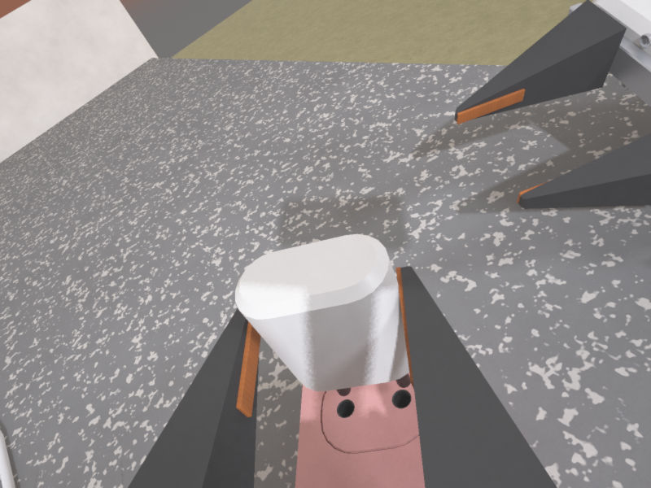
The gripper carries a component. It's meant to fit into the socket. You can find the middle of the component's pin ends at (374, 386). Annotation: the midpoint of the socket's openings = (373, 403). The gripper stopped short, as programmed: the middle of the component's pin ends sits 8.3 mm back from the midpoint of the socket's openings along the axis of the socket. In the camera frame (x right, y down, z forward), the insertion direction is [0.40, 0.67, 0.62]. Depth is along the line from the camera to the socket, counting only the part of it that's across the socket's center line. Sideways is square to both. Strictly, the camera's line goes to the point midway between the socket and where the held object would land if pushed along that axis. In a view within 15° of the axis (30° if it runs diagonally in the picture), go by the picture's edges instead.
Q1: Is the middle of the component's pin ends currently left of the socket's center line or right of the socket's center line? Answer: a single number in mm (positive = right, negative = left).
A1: 3.5
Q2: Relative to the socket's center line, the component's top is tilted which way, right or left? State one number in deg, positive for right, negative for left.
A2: 2
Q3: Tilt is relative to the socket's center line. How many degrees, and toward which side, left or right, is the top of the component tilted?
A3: 2 degrees, right
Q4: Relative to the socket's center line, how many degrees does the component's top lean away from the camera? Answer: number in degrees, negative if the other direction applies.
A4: -6
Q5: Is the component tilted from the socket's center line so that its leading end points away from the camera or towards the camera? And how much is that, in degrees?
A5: 6° away
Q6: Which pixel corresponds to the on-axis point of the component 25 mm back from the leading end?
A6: (351, 347)
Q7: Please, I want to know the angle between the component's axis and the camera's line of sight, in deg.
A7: 28
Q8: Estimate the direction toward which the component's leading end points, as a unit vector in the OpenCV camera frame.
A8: [0.32, 0.64, 0.69]
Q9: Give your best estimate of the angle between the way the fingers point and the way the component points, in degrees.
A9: 90
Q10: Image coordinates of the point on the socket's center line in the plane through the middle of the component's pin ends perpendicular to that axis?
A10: (364, 391)
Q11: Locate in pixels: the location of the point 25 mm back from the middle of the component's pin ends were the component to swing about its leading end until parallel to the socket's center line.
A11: (344, 342)
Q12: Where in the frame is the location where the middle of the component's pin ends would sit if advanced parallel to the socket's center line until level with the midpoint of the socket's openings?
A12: (382, 398)
